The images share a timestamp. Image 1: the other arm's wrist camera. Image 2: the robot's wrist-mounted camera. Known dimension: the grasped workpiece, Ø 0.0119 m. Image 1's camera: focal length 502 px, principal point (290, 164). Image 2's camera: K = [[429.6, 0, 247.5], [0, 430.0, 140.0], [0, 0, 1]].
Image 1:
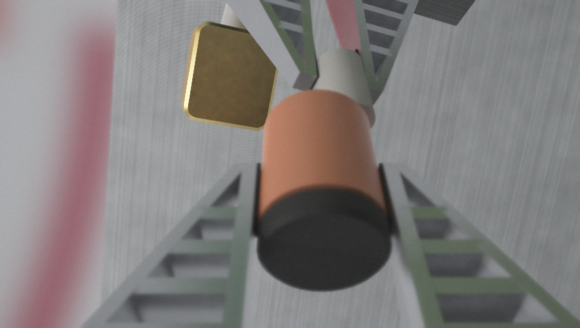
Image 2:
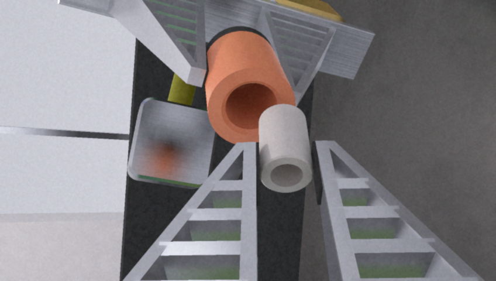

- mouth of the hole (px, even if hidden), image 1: (316, 133)
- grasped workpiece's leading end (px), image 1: (348, 121)
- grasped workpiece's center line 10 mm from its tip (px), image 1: (342, 90)
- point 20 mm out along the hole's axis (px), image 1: (313, 82)
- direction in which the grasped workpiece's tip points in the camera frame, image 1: [0.08, 0.79, -0.61]
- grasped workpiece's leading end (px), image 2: (282, 122)
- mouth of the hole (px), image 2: (252, 108)
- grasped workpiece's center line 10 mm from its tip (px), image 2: (284, 149)
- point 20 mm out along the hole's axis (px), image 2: (264, 153)
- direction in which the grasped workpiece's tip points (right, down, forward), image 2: [0.01, -0.66, 0.75]
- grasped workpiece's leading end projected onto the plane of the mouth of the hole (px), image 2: (279, 114)
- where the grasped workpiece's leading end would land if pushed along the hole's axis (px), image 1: (350, 134)
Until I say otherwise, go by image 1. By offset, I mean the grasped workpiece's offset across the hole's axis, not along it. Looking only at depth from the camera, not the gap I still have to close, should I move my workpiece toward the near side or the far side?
Toward the near side.
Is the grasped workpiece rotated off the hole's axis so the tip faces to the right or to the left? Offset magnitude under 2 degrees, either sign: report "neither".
right
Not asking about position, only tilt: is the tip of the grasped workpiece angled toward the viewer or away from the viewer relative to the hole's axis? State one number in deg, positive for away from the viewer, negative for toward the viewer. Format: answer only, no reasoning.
11.1
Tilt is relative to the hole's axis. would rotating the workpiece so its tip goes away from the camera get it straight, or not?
no
